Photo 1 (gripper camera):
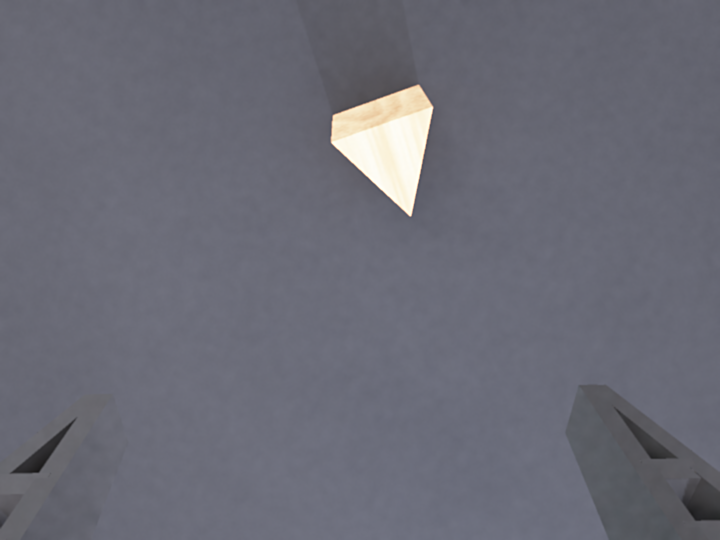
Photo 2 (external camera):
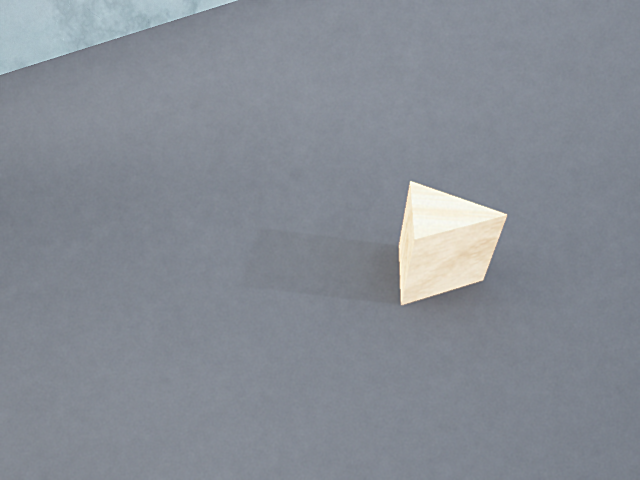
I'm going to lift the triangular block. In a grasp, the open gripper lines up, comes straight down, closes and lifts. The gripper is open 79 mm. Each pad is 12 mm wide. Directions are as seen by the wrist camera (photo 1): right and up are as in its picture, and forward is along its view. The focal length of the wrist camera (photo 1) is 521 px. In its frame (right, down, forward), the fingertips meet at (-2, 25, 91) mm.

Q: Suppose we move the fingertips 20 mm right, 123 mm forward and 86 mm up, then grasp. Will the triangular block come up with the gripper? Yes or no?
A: Yes
